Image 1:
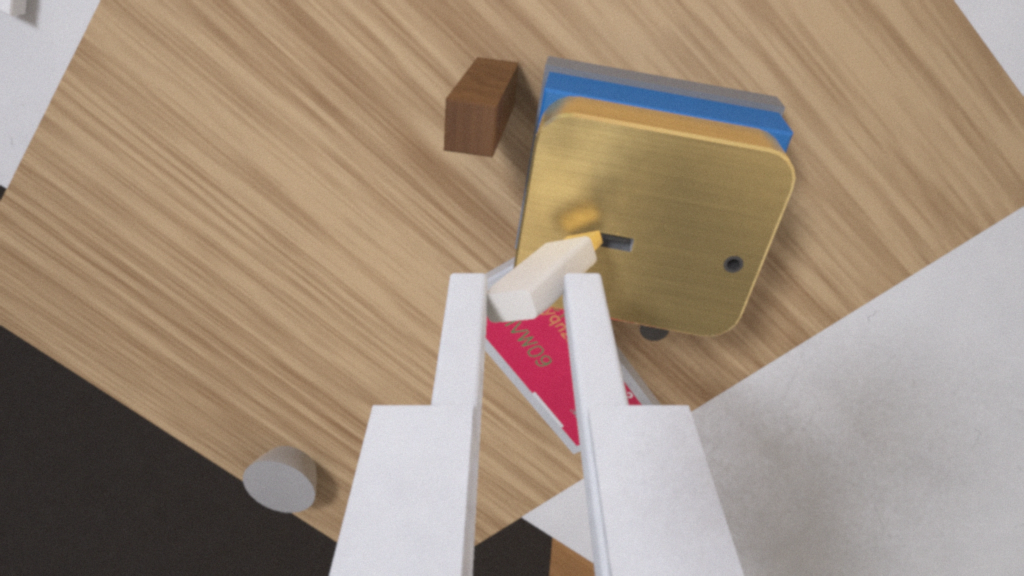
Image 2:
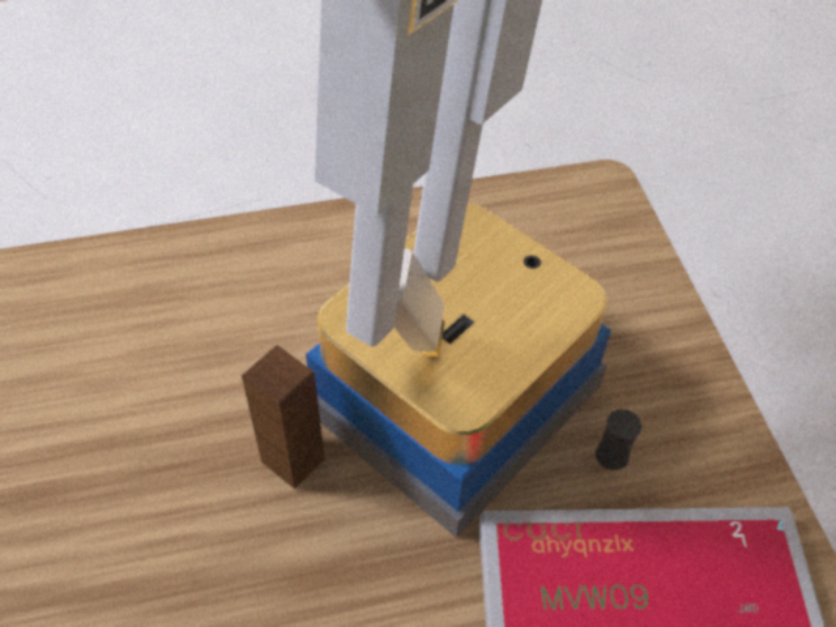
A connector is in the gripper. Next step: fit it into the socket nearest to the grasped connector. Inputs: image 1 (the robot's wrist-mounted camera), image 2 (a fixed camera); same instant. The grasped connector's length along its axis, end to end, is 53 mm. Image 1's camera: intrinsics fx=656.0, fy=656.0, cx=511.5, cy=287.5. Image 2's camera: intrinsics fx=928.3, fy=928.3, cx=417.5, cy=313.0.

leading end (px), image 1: (585, 239)
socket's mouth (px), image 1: (613, 242)
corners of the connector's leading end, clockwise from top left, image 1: (567, 236), (599, 230), (603, 243), (571, 248)
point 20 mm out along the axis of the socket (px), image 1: (614, 271)
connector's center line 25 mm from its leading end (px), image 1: (552, 267)
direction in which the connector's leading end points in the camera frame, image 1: [0.48, -0.40, 0.78]
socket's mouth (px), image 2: (456, 329)
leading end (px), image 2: (435, 338)
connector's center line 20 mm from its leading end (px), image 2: (421, 316)
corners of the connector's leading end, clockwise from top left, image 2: (432, 321), (445, 322), (439, 356), (425, 355)
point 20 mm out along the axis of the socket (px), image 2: (460, 291)
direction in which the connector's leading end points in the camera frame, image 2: [0.24, 0.36, 0.90]
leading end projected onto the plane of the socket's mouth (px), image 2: (435, 345)
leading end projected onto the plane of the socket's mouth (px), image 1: (585, 234)
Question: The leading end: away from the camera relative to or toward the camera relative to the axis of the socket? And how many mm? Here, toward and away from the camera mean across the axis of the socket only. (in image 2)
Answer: 7.3 mm toward
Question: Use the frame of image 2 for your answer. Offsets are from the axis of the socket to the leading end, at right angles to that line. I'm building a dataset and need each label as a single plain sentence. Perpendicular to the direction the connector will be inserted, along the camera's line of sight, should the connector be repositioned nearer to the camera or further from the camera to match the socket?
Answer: It should be repositioned further from the camera.
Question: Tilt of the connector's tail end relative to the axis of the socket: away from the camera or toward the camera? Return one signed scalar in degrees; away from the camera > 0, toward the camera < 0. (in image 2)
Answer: -17
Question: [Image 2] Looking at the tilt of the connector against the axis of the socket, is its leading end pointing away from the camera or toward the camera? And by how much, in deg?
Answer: 17 deg away
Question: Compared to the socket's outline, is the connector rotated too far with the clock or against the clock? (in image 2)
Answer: against
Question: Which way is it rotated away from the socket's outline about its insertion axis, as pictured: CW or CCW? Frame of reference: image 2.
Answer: CCW
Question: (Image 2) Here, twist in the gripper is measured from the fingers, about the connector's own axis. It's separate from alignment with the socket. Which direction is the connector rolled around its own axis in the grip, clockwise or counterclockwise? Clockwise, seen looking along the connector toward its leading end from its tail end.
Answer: counterclockwise
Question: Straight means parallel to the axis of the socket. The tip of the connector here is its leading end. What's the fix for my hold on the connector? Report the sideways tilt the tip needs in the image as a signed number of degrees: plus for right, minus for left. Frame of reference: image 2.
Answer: -14°
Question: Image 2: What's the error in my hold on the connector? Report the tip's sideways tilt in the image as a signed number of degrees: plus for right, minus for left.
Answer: 14°
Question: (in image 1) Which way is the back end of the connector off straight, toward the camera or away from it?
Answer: Toward the camera, by 5°.
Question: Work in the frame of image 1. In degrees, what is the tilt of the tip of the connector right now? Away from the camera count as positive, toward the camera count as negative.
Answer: +5°
